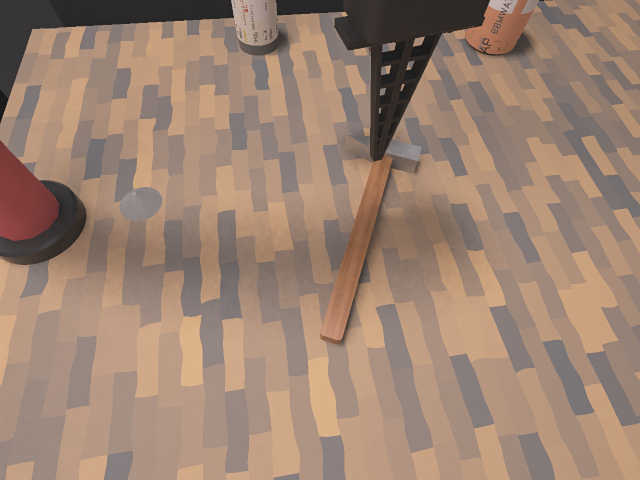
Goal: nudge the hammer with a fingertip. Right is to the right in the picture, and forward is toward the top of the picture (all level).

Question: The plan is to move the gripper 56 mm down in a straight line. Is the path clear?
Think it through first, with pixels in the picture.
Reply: Path of the gripper's tip: (375, 157) to (366, 194)
Height above the table: 88 mm to 32 mm
Nothing is in the way.
Answer: Yes.
